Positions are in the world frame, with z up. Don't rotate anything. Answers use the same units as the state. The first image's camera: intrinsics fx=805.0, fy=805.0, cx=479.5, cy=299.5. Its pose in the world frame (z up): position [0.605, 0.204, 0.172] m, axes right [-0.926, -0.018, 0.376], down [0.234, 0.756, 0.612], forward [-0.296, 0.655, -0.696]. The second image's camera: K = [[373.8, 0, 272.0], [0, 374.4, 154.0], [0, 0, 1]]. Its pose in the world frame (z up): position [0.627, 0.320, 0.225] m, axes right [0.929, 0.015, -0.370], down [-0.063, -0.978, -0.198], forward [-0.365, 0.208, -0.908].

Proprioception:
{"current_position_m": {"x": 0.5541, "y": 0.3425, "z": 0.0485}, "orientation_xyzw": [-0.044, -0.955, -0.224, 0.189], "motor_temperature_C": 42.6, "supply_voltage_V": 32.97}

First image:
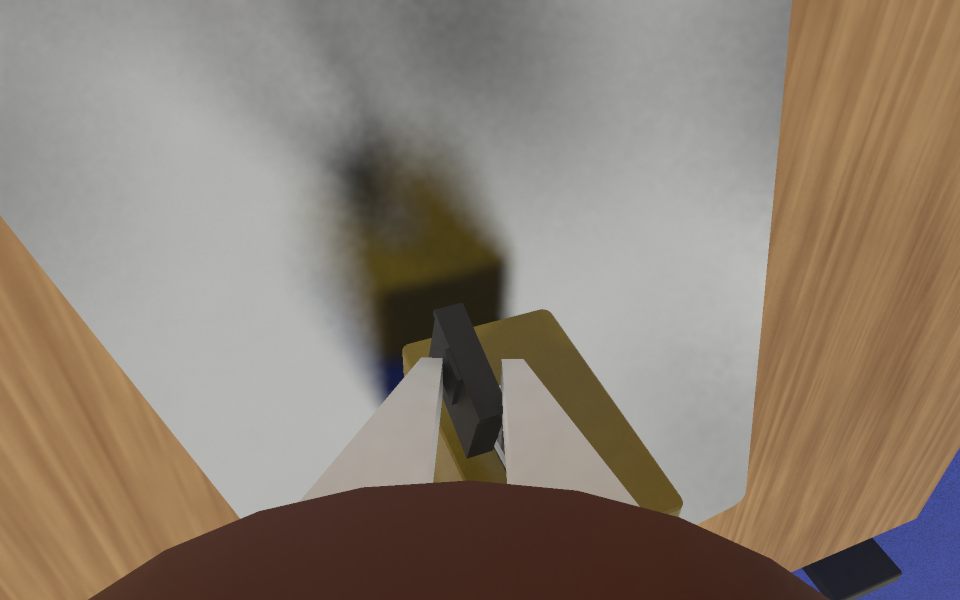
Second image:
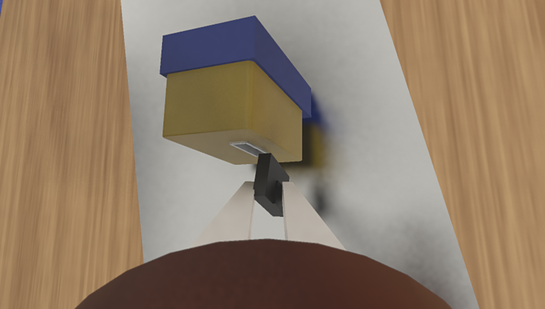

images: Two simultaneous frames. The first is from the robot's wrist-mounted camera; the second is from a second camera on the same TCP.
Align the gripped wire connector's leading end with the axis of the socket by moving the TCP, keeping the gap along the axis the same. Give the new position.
{"x": 0.5437, "y": 0.3425, "z": 0.0554}
